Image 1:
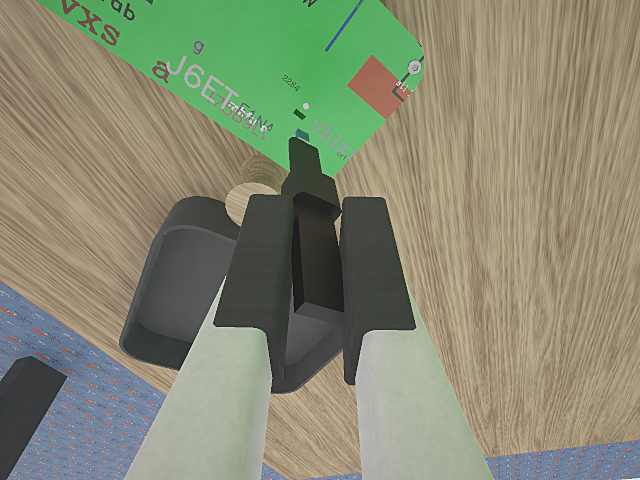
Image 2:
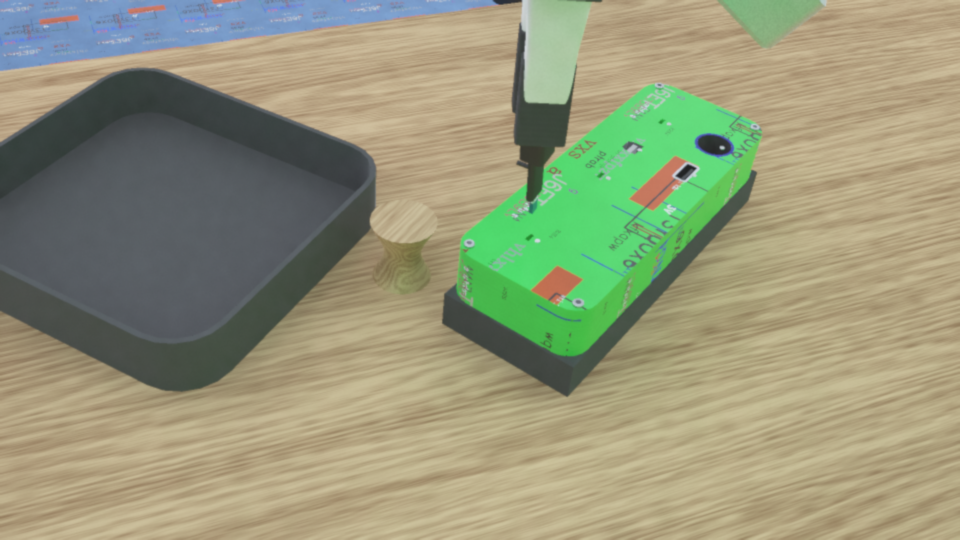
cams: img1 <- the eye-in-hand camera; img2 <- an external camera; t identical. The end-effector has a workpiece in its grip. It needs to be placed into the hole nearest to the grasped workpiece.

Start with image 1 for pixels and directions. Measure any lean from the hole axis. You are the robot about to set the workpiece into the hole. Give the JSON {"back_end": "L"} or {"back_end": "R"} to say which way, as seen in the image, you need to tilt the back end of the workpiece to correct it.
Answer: {"back_end": "L"}
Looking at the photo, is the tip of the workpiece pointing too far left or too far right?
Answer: It's pointing too far left.
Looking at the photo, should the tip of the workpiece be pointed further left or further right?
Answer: It should be pointed further right.
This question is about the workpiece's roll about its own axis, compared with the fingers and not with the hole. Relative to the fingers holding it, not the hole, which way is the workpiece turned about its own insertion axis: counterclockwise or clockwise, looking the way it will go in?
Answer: Clockwise
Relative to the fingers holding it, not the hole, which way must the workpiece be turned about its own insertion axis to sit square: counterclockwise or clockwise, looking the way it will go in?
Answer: Counterclockwise
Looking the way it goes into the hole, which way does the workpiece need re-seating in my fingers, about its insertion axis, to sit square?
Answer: Counterclockwise
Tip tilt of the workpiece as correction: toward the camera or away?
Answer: As correction, the tip should be tilted 3° away from the camera.
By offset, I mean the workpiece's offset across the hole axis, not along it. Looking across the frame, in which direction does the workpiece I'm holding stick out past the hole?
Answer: To the right.
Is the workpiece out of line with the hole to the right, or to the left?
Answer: right
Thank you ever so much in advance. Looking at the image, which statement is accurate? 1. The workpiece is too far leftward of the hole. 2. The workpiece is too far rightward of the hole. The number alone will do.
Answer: 2
